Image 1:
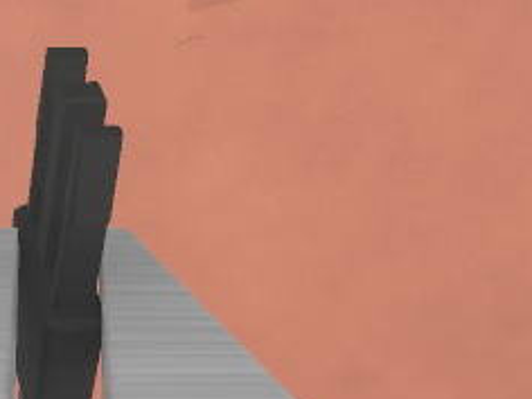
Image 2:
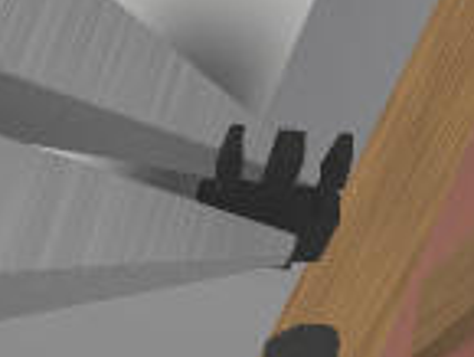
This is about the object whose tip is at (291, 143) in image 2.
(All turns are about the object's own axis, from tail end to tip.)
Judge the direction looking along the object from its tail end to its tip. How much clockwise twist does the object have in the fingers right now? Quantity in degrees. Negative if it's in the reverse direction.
+12
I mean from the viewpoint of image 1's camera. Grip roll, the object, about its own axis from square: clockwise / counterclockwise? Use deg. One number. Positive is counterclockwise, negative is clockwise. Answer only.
+12
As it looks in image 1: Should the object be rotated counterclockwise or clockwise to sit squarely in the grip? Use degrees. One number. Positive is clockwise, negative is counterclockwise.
+12
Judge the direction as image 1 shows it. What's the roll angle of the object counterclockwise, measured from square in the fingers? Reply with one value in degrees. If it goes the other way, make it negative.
+12
